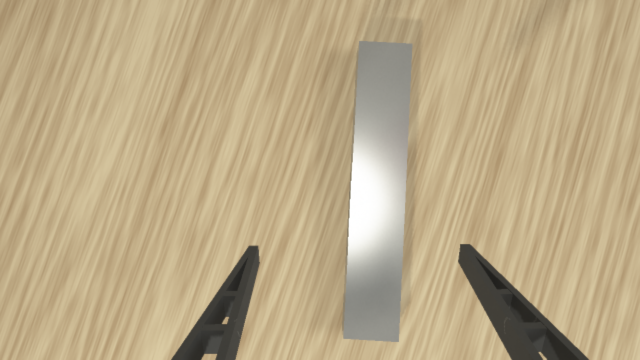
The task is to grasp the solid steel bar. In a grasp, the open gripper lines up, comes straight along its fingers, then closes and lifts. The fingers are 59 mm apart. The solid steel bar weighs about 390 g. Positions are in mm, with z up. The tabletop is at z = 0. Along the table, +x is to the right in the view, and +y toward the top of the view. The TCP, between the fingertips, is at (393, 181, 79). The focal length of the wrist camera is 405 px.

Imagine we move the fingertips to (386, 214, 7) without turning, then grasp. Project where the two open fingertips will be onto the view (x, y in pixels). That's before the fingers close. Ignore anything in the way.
(269, 166) and (393, 165)

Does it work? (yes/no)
no

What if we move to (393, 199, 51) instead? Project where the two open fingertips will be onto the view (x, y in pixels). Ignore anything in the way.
(271, 194) and (432, 193)

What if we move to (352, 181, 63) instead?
(143, 248) and (318, 246)

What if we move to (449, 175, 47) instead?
(422, 260) and (582, 259)

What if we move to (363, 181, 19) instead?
(213, 237) and (346, 236)
